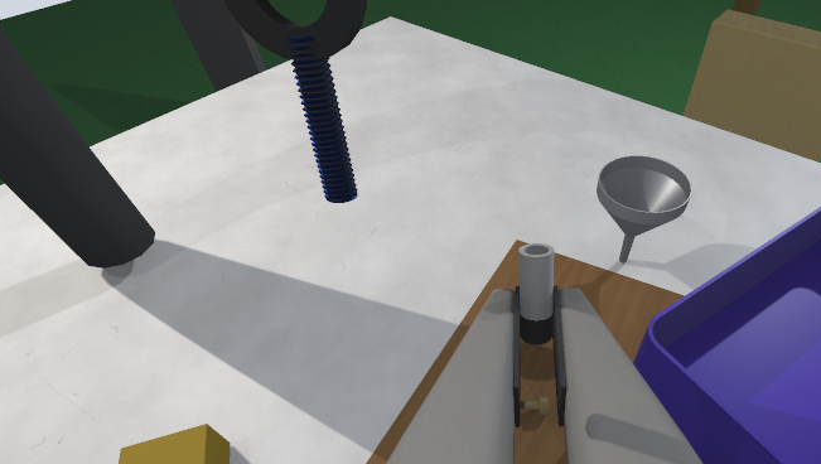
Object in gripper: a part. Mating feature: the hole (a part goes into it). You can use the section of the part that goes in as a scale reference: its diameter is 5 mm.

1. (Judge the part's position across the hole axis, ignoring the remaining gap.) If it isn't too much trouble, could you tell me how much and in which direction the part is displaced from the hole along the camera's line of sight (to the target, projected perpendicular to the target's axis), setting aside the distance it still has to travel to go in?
23 mm toward the camera
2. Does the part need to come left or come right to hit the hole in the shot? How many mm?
Right, 35 mm
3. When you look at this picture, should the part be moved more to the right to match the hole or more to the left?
right
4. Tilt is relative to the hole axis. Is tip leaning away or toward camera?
away
